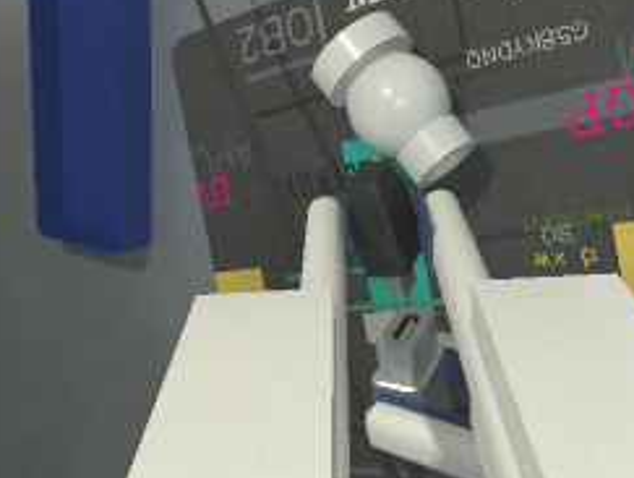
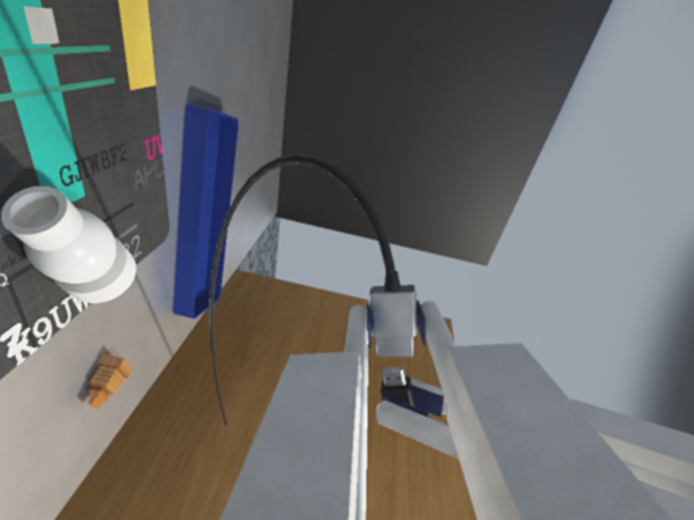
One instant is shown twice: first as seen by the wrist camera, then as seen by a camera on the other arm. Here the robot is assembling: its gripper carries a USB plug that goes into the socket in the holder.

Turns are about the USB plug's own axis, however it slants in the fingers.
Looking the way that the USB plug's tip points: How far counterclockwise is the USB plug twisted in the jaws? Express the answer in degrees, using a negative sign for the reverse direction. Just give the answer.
-24

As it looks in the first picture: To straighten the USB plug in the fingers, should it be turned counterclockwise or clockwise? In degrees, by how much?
counterclockwise, 24°

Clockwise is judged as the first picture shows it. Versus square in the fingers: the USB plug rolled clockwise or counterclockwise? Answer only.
clockwise

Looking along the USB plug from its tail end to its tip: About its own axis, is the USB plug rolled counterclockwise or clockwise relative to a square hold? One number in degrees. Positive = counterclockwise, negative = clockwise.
-24
